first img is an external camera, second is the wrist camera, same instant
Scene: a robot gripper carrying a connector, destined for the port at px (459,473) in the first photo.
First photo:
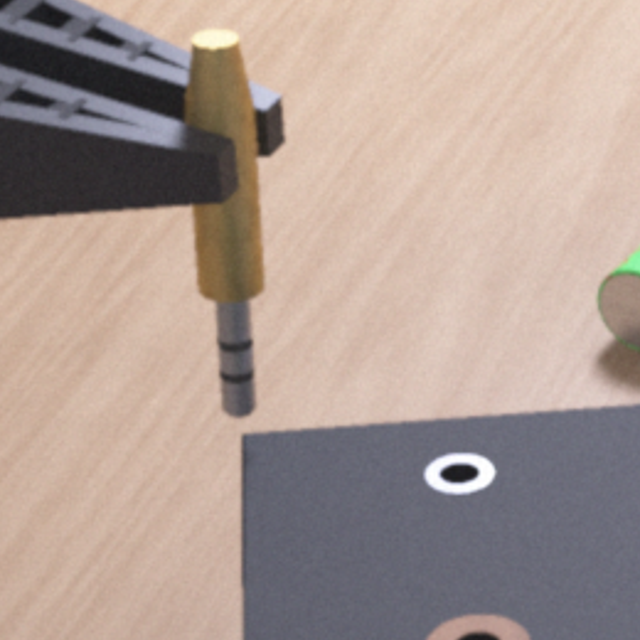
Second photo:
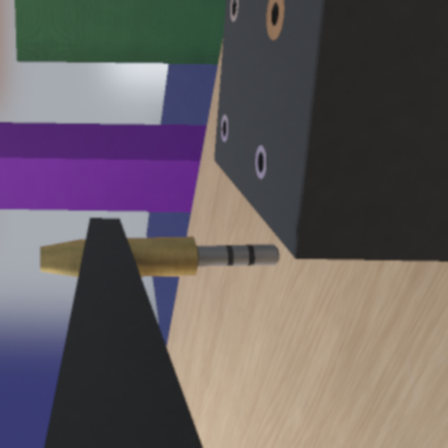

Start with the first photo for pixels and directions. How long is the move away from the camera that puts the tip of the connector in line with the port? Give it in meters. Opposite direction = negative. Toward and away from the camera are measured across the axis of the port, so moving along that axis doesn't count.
-0.0104
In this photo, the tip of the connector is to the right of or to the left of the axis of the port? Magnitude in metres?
0.0213 m left
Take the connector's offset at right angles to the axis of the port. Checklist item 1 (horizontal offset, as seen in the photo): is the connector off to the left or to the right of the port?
Left
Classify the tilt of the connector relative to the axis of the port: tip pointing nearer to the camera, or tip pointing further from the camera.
nearer
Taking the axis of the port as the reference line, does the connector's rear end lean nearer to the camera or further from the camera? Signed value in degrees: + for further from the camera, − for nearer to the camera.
3
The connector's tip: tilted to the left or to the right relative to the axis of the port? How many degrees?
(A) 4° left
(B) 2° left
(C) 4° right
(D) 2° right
B
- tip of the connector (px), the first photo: (239, 412)
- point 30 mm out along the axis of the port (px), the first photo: (443, 207)
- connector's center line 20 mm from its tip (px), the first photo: (227, 232)
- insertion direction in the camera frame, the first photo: [0.01, 0.84, 0.53]
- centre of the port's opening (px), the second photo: (261, 162)
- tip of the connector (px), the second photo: (277, 254)
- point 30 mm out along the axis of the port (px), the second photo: (110, 159)
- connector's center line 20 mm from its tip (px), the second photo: (158, 256)
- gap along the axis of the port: 0.0028 m
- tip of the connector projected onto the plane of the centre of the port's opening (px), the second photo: (294, 254)
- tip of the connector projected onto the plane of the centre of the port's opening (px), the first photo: (242, 435)
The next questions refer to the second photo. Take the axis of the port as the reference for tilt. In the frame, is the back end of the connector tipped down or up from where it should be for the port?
down
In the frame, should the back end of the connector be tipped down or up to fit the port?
up
